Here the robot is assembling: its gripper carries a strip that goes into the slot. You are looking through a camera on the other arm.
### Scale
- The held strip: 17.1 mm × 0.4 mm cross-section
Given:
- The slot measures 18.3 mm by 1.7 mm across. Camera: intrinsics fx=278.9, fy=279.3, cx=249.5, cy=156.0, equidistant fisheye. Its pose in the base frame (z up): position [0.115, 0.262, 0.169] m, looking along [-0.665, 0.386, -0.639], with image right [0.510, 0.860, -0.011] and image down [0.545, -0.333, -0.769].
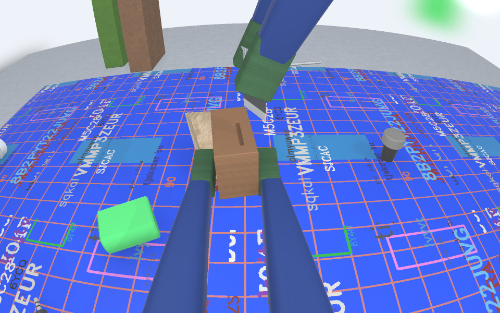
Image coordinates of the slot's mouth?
(239, 132)

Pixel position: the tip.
(254, 113)

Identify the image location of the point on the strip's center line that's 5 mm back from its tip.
(254, 102)

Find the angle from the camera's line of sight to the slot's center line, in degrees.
55 degrees

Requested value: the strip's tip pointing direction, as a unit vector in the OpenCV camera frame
[0.04, 0.77, 0.64]

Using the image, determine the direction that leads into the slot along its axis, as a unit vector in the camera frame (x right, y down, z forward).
[0.02, 0.77, 0.64]

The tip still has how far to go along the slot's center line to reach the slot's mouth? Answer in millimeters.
10 mm

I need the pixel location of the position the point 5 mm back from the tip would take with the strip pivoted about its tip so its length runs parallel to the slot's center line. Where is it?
(254, 103)

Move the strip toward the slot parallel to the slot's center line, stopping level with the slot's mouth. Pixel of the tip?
(254, 132)

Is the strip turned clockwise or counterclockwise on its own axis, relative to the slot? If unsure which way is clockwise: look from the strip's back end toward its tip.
counterclockwise

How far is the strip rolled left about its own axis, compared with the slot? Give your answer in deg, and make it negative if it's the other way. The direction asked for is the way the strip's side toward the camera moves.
-23

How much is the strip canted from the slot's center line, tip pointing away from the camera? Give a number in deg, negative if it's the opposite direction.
0

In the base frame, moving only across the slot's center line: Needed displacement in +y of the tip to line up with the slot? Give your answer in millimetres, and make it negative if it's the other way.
-6

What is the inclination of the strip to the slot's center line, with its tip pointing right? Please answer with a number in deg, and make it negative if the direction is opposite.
+1

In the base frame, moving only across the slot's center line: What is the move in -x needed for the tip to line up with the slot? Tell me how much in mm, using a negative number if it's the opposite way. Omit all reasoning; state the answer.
+4

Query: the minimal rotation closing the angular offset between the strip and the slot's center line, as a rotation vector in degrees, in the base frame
[-1, 1, 0]

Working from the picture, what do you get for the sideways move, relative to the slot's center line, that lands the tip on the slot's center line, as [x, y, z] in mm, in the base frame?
[-3.7, -5.8, -0.1]

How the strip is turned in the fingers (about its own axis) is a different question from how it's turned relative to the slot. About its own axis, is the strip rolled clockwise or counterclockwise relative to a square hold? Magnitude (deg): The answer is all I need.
counterclockwise, 28 degrees

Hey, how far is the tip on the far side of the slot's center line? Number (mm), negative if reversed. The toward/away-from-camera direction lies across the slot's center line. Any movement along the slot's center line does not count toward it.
0

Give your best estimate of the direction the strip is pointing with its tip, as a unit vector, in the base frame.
[0.01, 0.02, -1.00]

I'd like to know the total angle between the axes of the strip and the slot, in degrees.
1 degree

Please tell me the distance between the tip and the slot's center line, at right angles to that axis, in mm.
7 mm
